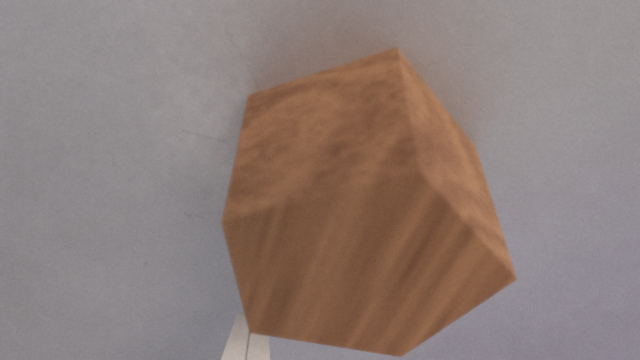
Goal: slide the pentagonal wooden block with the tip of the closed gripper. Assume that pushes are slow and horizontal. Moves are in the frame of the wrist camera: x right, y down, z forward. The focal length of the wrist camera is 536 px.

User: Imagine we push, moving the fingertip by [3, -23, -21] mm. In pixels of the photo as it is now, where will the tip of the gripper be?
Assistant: [258, 216]

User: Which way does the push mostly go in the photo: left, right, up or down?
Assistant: up

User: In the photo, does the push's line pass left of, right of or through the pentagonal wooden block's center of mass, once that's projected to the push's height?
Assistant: Left of it

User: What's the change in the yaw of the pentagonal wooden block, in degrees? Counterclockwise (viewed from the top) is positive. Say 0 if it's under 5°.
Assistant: -25

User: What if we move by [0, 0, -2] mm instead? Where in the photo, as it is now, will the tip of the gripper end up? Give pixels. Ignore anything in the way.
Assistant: [252, 320]
